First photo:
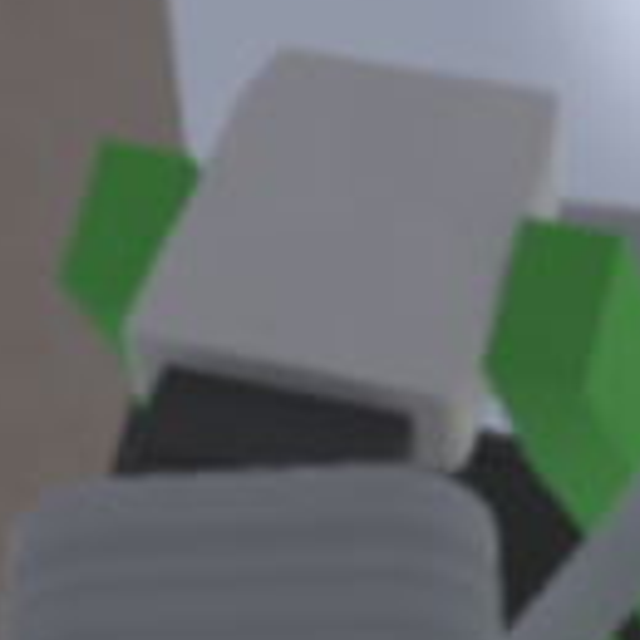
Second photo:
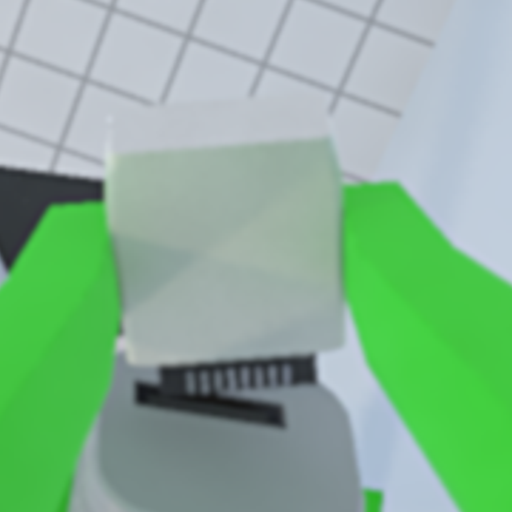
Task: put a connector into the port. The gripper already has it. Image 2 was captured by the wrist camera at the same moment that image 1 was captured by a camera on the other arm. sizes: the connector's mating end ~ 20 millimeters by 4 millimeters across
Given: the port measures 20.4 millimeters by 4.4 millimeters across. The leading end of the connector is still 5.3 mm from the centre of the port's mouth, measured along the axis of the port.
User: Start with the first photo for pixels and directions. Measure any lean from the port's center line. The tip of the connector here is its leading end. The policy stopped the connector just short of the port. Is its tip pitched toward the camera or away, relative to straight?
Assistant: Its tip is pitched away from the camera.
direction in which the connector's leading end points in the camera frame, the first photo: [-0.35, 0.76, -0.55]
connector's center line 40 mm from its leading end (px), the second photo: (218, 125)

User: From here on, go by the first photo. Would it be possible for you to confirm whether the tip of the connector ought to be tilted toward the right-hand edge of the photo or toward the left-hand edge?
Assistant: It ought to be tilted toward the right-hand edge.

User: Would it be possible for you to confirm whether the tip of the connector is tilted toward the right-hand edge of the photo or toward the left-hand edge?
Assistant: It is tilted toward the left-hand edge.
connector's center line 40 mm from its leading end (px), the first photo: (416, 111)
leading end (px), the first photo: (252, 487)
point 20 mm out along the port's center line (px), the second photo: (253, 293)
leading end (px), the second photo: (238, 380)
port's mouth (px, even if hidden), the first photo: (282, 542)
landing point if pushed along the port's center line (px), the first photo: (251, 545)
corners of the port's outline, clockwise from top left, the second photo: (134, 379), (284, 403), (287, 429), (133, 405)

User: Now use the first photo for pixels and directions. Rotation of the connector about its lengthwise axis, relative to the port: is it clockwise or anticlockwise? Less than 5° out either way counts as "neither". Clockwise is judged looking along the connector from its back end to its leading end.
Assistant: neither

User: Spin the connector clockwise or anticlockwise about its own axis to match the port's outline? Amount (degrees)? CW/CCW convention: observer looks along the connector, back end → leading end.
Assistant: 0°

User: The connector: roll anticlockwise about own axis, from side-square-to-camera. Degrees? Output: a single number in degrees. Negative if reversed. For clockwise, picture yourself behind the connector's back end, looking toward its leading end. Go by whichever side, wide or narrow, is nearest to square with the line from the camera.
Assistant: -20
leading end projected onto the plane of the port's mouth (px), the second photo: (227, 408)
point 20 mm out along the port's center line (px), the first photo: (284, 334)

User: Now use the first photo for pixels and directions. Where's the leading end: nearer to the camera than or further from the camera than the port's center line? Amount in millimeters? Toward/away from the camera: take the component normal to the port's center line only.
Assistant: further, 0.4 mm
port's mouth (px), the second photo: (210, 404)
